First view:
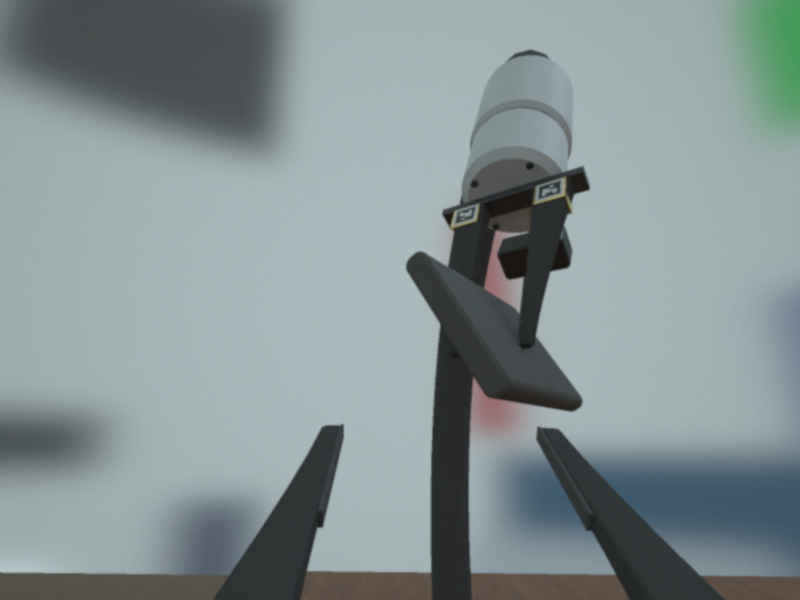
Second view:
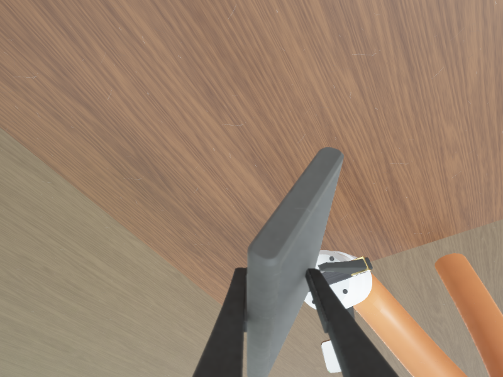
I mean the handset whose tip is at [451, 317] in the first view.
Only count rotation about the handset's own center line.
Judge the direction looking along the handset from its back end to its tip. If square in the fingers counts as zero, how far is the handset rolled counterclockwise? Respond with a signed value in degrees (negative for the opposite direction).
-30
